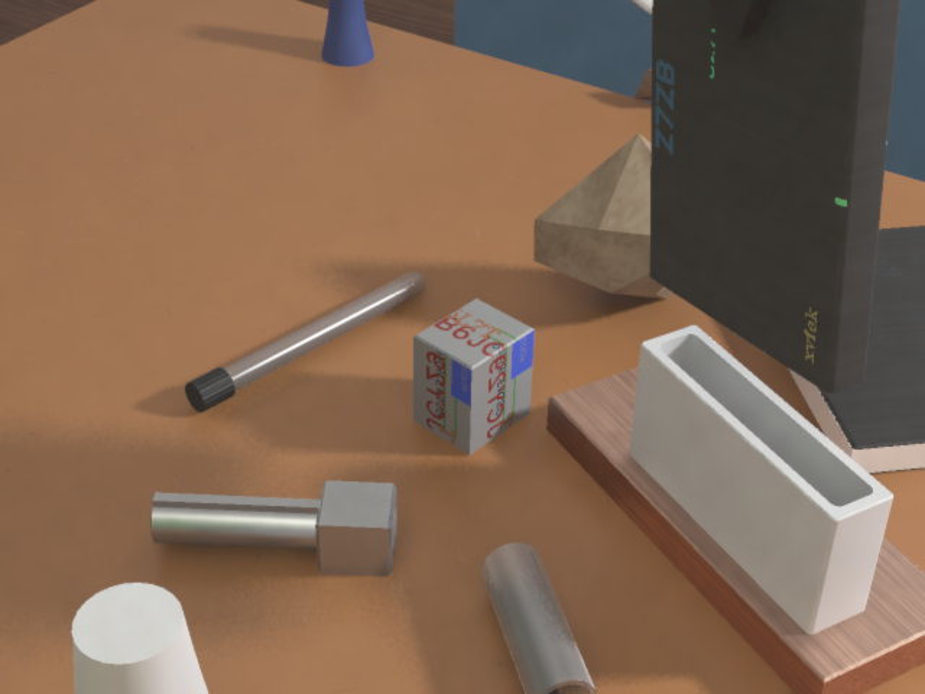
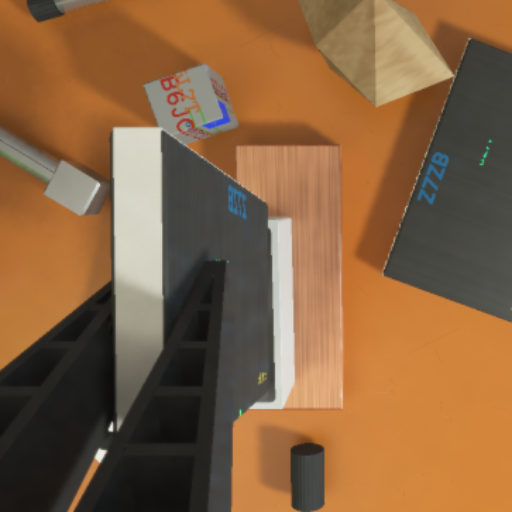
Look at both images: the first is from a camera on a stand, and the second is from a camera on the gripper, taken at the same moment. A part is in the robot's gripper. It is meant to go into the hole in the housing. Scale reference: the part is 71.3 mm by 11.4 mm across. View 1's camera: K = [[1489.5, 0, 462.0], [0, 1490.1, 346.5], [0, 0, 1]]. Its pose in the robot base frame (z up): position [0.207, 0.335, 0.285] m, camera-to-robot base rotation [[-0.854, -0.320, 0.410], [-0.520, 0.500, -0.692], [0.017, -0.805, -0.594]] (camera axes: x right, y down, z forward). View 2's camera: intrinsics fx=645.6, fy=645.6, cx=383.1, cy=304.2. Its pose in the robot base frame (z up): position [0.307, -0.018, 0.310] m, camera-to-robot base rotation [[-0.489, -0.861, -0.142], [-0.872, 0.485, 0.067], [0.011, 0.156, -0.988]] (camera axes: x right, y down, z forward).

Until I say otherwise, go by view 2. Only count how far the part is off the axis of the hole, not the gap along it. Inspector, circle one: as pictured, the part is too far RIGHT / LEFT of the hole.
Right

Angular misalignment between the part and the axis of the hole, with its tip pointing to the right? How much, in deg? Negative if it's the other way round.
0.6

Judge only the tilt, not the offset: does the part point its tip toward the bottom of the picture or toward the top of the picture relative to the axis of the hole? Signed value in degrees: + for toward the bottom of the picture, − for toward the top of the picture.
7.3

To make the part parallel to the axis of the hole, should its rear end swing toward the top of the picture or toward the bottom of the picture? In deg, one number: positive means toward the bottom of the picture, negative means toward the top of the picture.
7.3

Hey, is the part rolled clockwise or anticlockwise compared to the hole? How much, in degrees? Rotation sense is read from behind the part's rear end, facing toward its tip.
0.0°

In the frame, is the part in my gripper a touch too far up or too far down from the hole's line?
up

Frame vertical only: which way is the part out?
Toward the top
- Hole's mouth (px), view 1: [759, 414]
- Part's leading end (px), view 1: [749, 326]
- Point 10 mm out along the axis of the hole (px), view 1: [765, 382]
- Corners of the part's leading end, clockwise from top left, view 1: [649, 277], [681, 266], [865, 382], [830, 395]
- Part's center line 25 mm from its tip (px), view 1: [754, 235]
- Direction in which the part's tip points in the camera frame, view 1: [0.06, 0.86, 0.50]
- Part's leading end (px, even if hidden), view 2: [253, 297]
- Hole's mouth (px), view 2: [258, 316]
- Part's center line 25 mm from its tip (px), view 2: [237, 299]
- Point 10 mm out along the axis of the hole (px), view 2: [253, 320]
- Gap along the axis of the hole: 19.7 mm
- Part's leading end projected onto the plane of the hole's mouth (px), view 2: [262, 290]
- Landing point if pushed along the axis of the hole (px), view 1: [739, 388]
